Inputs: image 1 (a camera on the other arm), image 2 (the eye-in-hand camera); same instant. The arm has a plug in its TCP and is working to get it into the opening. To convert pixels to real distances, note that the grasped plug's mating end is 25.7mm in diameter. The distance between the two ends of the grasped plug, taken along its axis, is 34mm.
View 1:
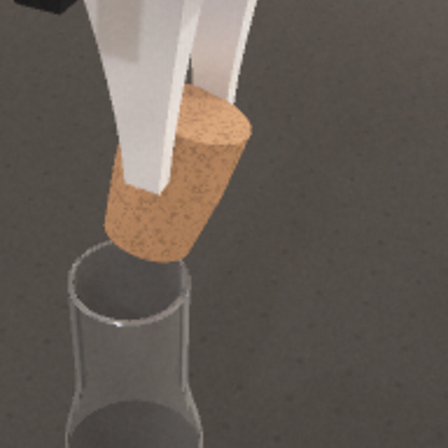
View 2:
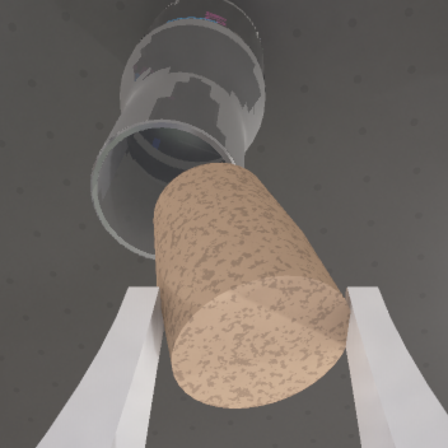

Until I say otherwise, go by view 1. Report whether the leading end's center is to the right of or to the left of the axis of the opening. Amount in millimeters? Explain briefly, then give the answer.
Leading end at (147, 234), opening at (128, 279)
Gap along the axis ≈ 7.2 mm
Pushed straight in, it lands at (147, 256)
Its miss has a component of 19.8 px to the right
Scale that way ≈ 4.22 px/mm
Offset = 19.8 / 4.22 = 4.7 mm
Answer: right, 4.7 mm
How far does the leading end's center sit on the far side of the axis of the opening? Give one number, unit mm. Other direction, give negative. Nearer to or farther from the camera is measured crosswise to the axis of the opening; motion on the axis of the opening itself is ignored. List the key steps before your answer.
View 1: leading end at (147, 234), opening at (128, 279)
View 2: leading end at (211, 214), opening at (166, 195)
Let g be the gap along the axis, d the offset away from view 1's camera, and s the offset to the right in view 1
s ≈ 4.7 mm
In view 1 it looks 10.4 mm out along the axis: 0.71 g + 0.71 d - 0.01 s = 10.4
In view 2 it looks 0.8 mm out along the axis: 0.41 g - 0.67 d + 0.62 s = 0.8
Solving: g = 7.2 mm, d = 7.5 mm
Answer: +7.5
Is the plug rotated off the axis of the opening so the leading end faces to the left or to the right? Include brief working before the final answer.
Leading end at (147, 234)
30 mm back along its center line: (186, 126)
If it were straight, that would be at (146, 132)
The difference has a component of 41.0 px to the right
At about 4.6 px/mm, that's 41.0 / 4.6 = 8.9 mm
Its rear end leans asin(8.9 / 30) = 17° that way, so its leading end points to the left
Answer: left
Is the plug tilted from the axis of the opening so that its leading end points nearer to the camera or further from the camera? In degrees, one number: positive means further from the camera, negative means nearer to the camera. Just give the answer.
-9
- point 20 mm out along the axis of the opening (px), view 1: (126, 215)
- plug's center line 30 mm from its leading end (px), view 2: (256, 329)
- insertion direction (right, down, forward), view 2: [0.00, -0.54, 0.84]
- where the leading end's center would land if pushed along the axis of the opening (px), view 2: (213, 197)
